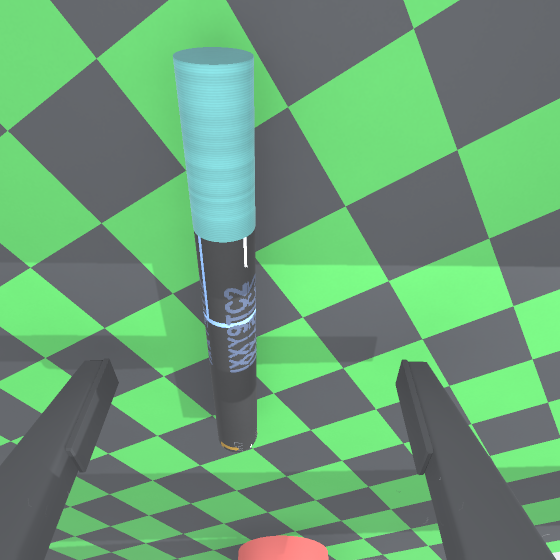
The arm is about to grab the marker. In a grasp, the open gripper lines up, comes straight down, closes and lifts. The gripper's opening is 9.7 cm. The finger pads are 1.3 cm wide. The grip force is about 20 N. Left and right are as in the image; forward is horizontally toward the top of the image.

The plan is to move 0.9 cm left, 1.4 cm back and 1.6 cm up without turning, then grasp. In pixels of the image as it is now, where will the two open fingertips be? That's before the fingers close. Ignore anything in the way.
(82, 435) and (372, 436)

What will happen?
The fingers miss it, and close on air.

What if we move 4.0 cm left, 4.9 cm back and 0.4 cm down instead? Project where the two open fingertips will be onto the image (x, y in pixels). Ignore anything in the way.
(51, 435) and (280, 437)
